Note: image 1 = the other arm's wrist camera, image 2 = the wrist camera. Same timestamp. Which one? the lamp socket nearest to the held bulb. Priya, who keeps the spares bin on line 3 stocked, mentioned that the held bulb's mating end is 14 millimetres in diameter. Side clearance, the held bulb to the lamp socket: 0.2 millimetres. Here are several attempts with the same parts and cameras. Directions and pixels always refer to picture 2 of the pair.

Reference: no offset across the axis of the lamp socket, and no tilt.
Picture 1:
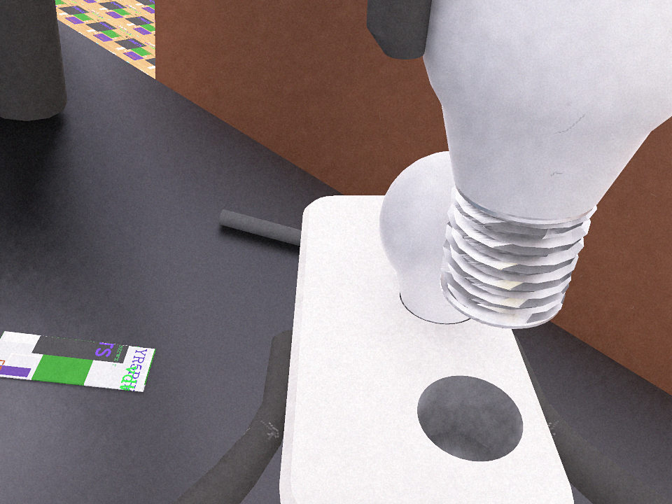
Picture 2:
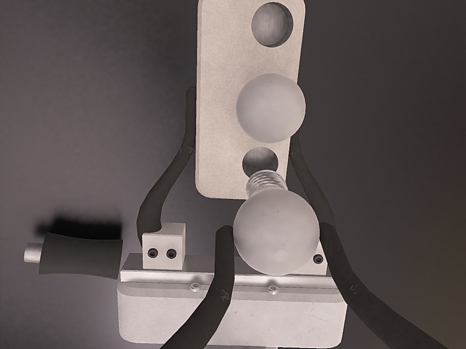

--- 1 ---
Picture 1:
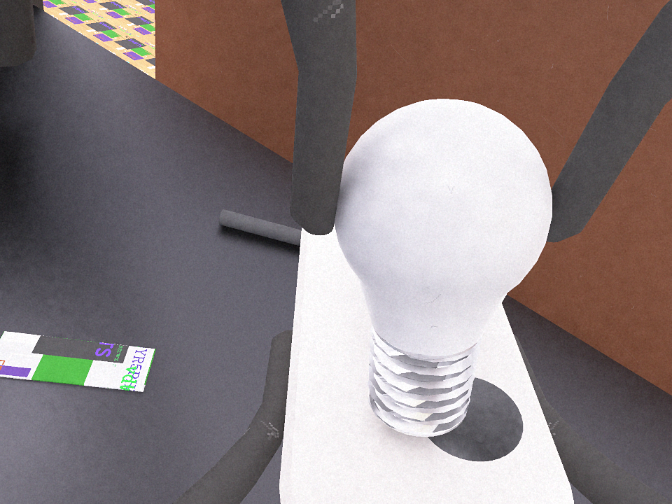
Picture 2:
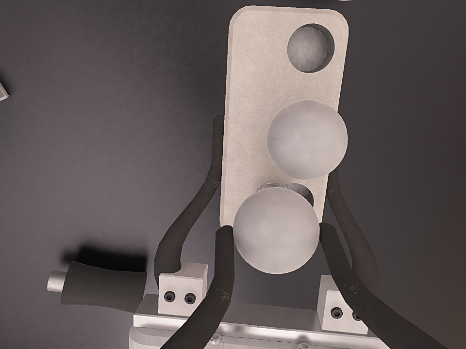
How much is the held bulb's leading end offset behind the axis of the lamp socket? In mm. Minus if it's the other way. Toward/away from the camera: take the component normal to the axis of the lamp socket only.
-2.3
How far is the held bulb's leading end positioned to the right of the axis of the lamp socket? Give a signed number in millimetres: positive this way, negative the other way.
-7.0
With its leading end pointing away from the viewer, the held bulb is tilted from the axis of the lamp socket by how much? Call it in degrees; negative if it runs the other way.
5.7
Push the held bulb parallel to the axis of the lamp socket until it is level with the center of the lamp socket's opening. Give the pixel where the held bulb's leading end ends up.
(272, 198)

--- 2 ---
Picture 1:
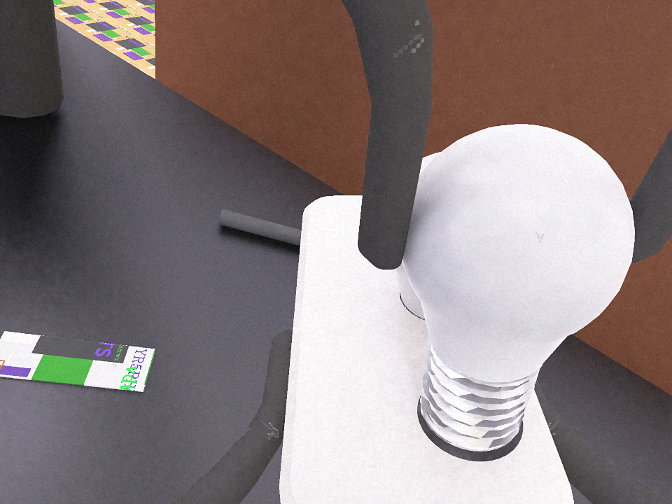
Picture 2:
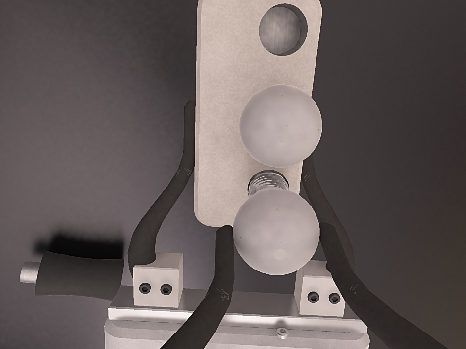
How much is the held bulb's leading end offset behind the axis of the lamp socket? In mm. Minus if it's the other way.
-0.2
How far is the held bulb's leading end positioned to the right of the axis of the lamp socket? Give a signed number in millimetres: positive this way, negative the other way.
0.0
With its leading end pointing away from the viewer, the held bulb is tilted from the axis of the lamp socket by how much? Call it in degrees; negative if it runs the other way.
0.0
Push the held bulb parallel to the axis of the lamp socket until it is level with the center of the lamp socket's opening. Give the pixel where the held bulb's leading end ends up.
(268, 189)

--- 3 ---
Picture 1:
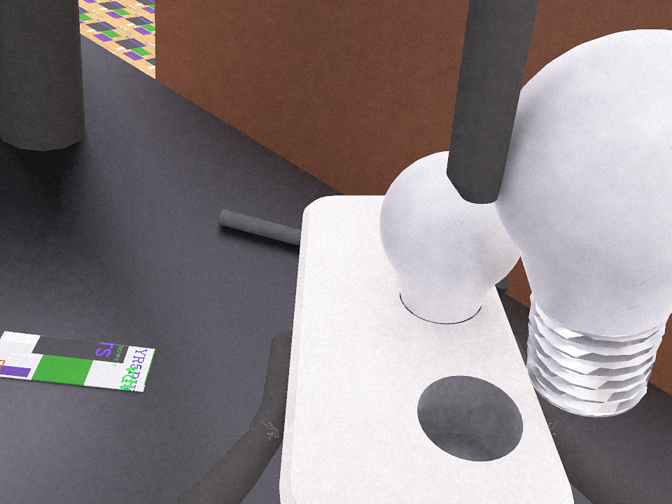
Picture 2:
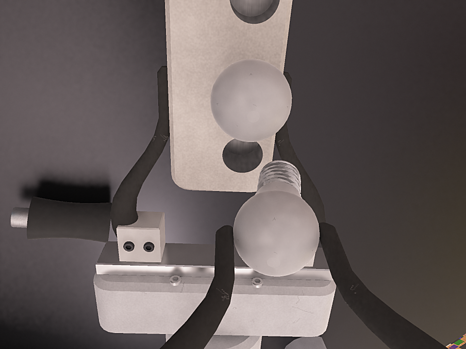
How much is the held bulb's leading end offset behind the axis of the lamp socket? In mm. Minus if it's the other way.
4.7
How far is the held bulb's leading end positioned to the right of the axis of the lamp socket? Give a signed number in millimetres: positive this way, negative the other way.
11.4
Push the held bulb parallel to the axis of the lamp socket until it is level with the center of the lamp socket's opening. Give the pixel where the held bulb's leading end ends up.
(276, 161)
